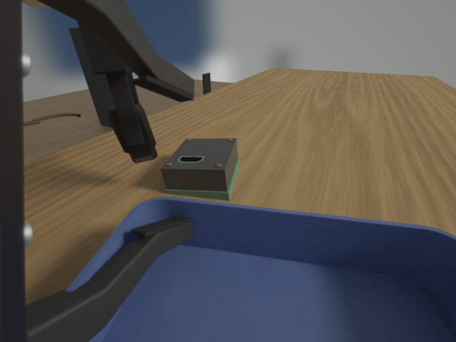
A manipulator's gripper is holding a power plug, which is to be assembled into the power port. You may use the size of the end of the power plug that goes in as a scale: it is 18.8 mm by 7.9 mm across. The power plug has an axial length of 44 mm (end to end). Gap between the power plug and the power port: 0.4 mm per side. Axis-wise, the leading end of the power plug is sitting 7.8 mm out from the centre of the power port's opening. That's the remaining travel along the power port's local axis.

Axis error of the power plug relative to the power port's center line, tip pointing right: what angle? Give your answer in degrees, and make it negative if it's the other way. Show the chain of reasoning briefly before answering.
Tip at (145,158)
10 mm back along its center line: (141,148)
If it were straight, that would be at (141,147)
The difference has a component of 0.8 px left
At about 1.4 px/mm, that's 0.8 / 1.4 = 0.6 mm
Its rear end leans asin(0.6 / 10) = 3° that way, so its tip points right
So: 3
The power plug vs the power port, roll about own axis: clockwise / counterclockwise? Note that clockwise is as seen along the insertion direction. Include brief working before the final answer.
Across its tip, its midline runs from (133,161) to (157,156)
Matched to the power port, that would run from (134,158) to (156,159)
So it's rolled about 24° counterclockwise
So: Counterclockwise
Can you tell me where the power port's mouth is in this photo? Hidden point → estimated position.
(190,159)
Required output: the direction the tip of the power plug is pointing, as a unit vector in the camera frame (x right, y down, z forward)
[0.10, 0.77, 0.63]
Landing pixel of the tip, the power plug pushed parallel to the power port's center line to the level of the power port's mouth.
(148,167)
